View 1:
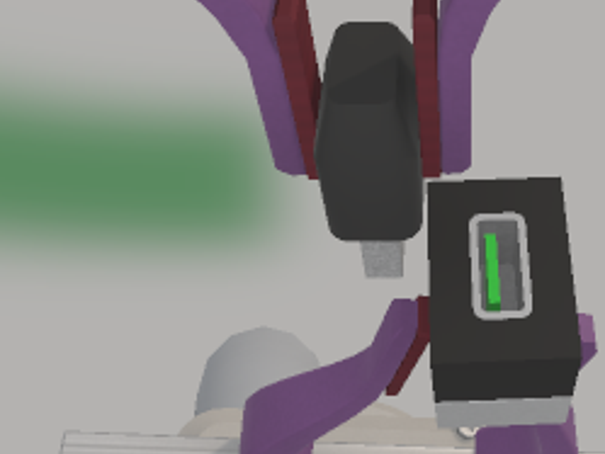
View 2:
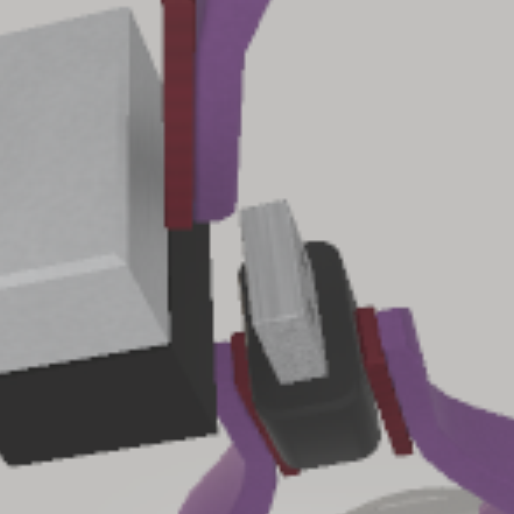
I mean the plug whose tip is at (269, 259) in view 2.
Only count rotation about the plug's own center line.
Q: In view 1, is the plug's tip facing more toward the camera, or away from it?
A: away
